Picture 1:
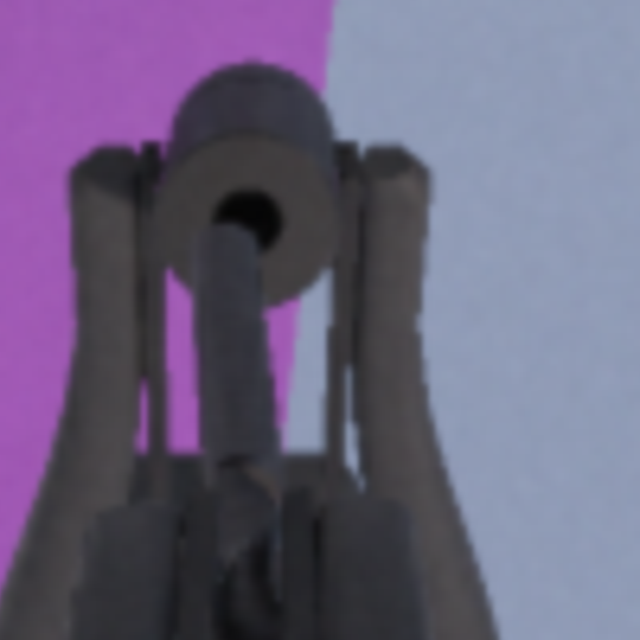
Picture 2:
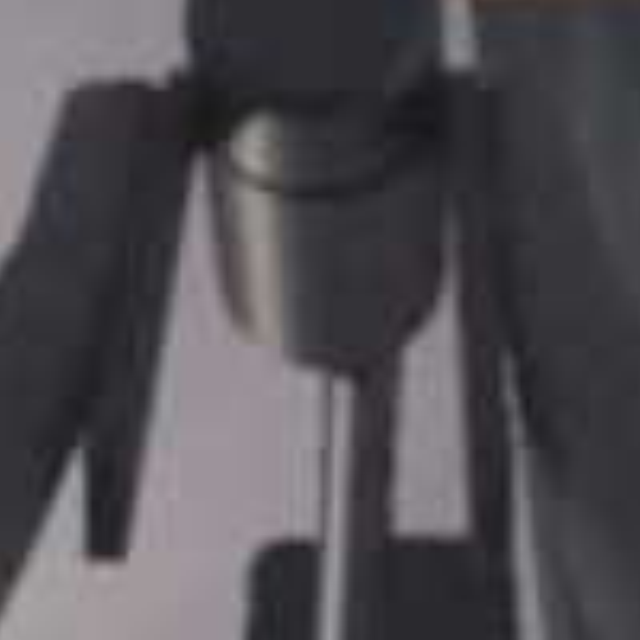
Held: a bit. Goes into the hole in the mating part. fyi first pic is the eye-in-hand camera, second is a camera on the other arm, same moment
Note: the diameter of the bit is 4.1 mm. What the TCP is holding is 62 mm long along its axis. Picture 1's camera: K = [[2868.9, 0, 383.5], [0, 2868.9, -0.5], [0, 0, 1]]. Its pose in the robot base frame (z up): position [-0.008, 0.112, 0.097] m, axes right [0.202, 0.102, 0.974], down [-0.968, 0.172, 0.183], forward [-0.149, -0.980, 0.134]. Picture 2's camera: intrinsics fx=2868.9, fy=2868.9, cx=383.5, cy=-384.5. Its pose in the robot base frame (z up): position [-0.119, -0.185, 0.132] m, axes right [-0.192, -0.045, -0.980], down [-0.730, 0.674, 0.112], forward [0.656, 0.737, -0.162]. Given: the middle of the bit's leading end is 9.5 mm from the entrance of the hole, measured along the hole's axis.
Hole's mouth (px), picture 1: [247, 222]
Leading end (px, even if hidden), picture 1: [223, 252]
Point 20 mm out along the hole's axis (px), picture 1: [242, 309]
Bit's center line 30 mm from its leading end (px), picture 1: [247, 514]
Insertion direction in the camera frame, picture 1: [-0.03, -0.16, 0.99]
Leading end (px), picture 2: [364, 349]
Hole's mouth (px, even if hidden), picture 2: [333, 269]
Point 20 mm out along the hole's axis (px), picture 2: [346, 448]
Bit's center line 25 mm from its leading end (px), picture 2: [350, 623]
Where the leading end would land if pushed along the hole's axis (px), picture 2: [358, 260]
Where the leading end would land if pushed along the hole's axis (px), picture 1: [226, 214]
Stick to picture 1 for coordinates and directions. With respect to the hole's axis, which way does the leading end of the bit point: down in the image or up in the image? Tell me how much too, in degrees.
Up, 11 degrees
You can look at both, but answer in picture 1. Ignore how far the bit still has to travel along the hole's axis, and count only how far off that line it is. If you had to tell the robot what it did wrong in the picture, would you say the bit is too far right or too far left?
I'd say it's too far left.
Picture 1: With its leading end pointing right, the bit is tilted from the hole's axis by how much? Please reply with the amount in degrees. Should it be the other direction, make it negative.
-3
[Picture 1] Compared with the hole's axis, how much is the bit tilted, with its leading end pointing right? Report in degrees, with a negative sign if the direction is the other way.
-3
